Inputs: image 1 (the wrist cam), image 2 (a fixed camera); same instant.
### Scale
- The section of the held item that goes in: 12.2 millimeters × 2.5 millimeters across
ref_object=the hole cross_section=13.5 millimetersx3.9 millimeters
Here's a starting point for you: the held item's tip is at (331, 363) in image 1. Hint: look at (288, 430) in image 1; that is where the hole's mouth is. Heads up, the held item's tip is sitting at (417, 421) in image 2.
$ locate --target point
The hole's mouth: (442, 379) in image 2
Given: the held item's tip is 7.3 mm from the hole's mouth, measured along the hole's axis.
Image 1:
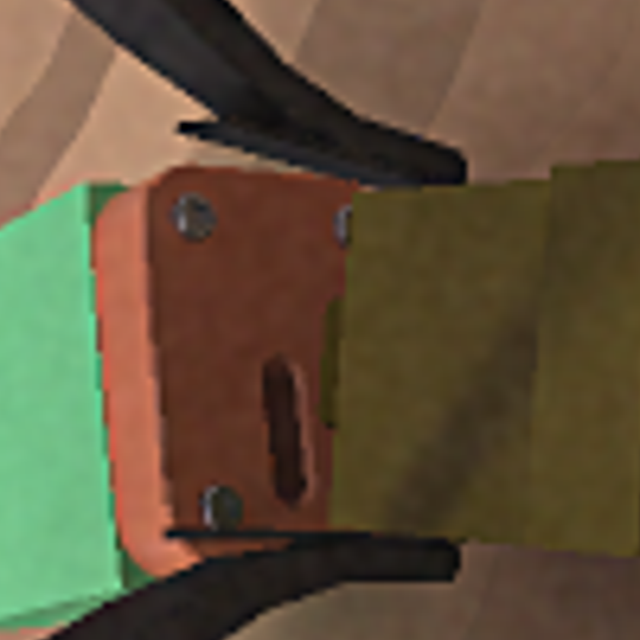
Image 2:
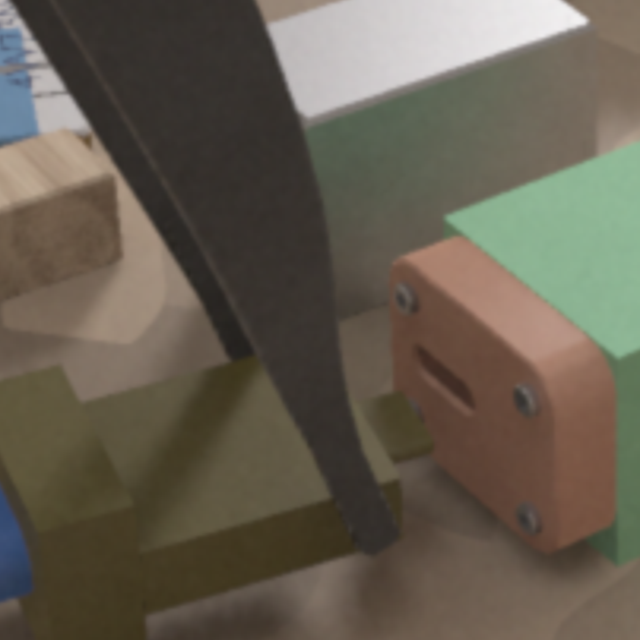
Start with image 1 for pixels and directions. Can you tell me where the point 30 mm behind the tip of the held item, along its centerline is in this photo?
(553, 366)
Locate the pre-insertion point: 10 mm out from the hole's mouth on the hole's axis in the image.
(350, 411)
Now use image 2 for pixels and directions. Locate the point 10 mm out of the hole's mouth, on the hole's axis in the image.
(378, 407)
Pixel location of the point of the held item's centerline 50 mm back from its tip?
(37, 529)
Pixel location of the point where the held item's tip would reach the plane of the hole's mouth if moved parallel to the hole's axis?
(464, 401)
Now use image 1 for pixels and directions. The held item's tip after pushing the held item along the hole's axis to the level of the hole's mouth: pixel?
(286, 378)
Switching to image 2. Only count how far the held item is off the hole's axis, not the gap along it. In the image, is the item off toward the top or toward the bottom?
Bottom
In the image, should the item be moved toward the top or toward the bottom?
Top
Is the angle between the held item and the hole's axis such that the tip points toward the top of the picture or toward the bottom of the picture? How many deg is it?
down, 6.9 degrees
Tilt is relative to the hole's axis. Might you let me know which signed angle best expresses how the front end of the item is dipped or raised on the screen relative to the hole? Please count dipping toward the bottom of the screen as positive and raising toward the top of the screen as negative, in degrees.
+6.9°
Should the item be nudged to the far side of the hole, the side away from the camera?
Yes
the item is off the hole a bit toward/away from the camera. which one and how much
toward, 3.5 mm
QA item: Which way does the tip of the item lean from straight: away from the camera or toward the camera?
The tip leans 9.5° toward the camera.
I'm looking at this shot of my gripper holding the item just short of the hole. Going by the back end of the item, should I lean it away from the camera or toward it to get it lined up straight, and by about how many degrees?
Toward the camera, 9.5°
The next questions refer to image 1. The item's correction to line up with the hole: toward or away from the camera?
Toward
